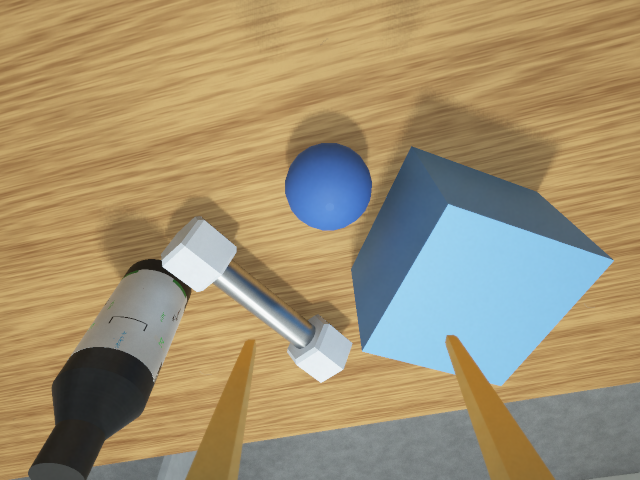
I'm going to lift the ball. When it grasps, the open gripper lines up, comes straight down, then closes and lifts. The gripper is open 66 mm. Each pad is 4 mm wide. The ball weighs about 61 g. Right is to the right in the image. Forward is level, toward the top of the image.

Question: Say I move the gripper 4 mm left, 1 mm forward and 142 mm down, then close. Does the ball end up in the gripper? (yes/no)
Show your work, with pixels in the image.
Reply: Open fingertips: (276, 179) and (378, 176)
Their height above the table: 34 mm
Way in: clear.
The fingers overlap it by 23 mm from their tips.
Width at the pads: 53 mm
Once gripped, the pads press on it about 20° from head-on.
Weight: about 61 g
Center of mass: (328, 187), 9 mm horizontally from the middle of where it's gripped
The pads can hold that.
Answer: yes

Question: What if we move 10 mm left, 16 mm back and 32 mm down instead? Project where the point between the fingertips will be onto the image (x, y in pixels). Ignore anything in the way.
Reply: (321, 313)

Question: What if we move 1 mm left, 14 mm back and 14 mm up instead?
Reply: (348, 401)

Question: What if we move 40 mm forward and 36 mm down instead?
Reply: (347, 191)

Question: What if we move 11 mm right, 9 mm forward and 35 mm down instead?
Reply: (371, 262)

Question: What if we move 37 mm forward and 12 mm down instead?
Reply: (352, 229)

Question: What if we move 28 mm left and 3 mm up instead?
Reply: (269, 348)

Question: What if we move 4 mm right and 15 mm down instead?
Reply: (358, 311)

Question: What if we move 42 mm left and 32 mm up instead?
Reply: (208, 425)
